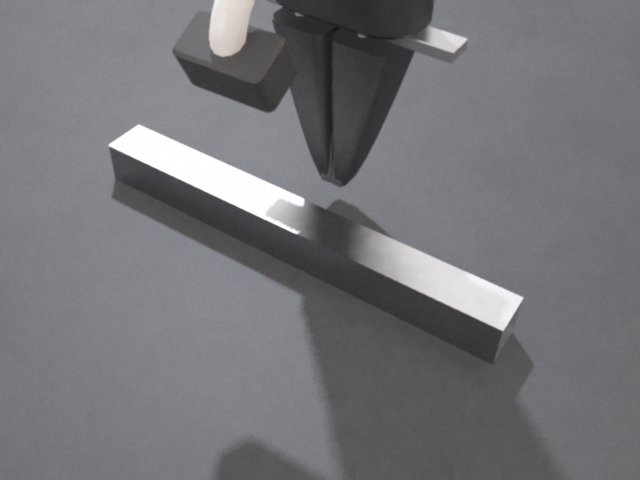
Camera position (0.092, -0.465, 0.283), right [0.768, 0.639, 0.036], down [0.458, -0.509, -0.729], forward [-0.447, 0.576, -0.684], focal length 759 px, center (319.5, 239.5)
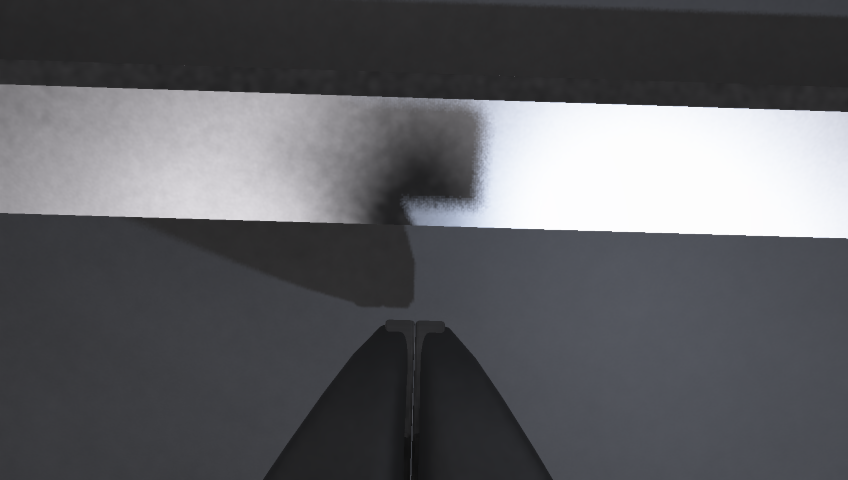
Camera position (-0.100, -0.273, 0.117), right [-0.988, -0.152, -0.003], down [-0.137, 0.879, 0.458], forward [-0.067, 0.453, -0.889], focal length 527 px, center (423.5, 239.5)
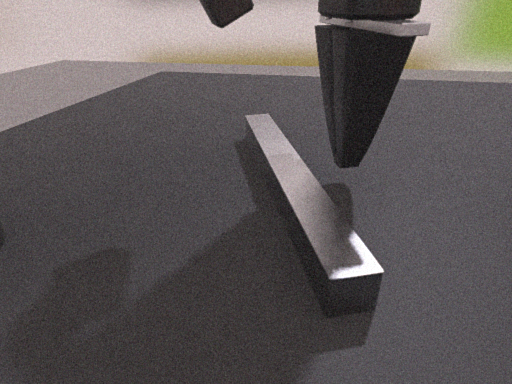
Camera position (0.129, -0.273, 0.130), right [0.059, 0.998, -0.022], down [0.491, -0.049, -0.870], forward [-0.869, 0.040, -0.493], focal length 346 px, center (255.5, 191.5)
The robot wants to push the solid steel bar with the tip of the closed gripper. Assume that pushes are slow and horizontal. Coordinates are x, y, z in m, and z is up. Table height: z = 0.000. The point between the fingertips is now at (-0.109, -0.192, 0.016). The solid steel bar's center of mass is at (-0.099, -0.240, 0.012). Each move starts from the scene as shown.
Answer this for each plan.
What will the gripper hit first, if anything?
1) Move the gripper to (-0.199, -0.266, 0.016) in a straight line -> The solid steel bar
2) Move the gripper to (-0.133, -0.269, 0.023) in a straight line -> The solid steel bar
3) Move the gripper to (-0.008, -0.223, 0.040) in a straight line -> Nothing
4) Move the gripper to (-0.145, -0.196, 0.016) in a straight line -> Nothing
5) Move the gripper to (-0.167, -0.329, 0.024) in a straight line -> The solid steel bar
